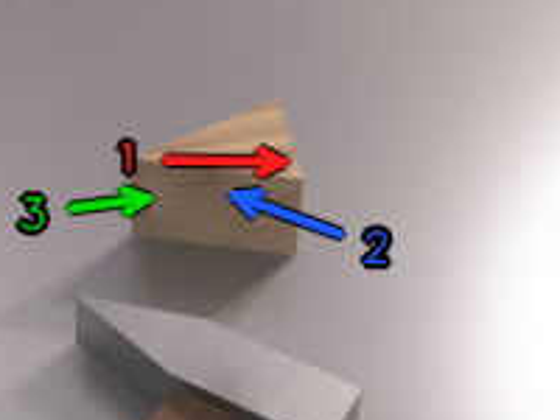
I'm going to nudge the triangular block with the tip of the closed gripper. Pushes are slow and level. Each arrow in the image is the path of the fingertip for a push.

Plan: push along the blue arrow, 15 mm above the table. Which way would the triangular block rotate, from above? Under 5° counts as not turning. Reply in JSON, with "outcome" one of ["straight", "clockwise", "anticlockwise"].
{"outcome": "clockwise"}
